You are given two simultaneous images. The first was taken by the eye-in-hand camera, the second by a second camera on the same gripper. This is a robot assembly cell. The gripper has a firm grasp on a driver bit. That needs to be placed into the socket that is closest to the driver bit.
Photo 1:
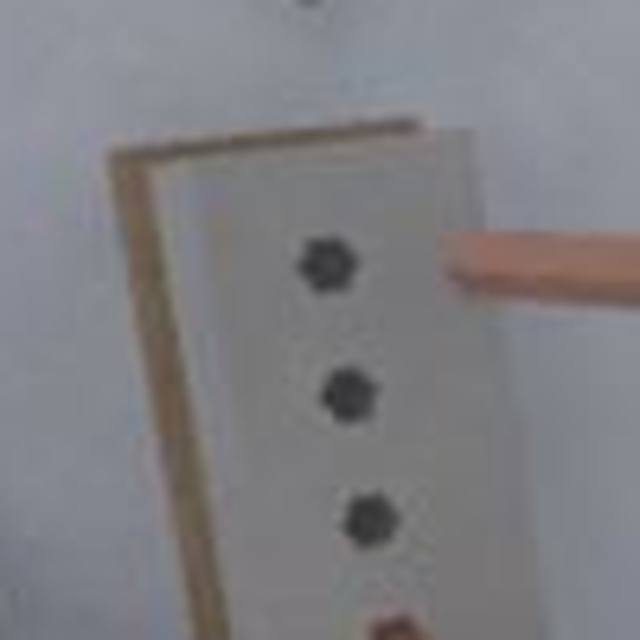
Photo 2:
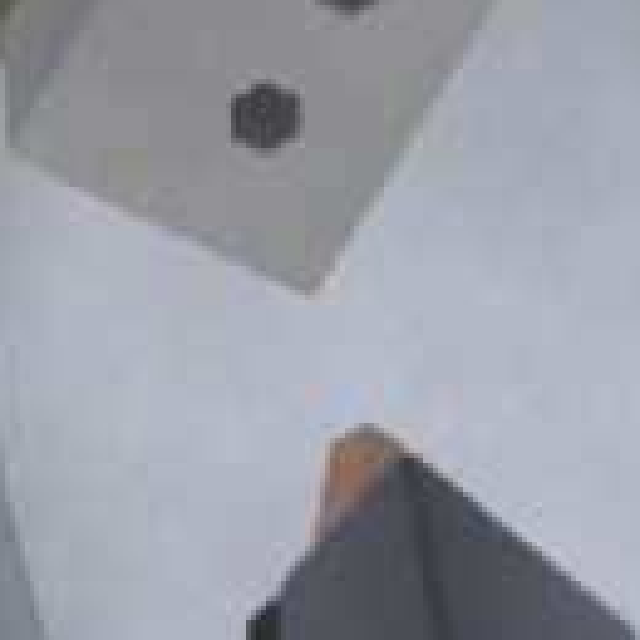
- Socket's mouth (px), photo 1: (330,265)
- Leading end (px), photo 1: (472,262)
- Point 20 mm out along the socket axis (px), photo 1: (385,267)
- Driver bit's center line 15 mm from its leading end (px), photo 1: (594,269)
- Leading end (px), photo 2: (368,461)
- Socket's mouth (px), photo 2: (265,118)
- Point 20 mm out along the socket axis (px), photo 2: (295,229)
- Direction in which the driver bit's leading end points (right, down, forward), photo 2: [0.12, -0.16, 0.98]
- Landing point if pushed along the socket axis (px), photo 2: (277,135)
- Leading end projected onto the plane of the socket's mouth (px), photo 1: (312,259)

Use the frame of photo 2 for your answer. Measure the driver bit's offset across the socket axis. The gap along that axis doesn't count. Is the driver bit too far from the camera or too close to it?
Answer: Too far from the camera, by 1.7 mm.

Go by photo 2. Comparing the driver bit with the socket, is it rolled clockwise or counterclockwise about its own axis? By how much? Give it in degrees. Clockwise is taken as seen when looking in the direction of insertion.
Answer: Counterclockwise, 1°

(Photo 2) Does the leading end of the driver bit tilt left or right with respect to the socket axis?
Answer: Right

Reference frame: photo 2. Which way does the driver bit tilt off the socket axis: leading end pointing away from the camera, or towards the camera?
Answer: Away

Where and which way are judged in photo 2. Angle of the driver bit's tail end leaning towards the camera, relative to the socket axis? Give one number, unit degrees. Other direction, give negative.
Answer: +13

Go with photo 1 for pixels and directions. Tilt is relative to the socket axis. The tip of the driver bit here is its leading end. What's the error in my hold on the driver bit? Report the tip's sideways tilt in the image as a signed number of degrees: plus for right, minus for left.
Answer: -15°

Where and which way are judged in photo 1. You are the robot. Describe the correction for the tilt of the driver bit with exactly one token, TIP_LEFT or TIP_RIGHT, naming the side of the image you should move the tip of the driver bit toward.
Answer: TIP_RIGHT
